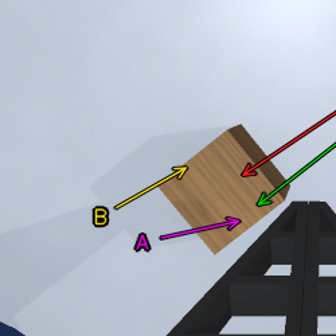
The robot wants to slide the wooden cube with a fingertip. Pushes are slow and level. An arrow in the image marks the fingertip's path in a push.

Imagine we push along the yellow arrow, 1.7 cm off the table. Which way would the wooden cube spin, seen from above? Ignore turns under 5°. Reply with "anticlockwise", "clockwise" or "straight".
clockwise
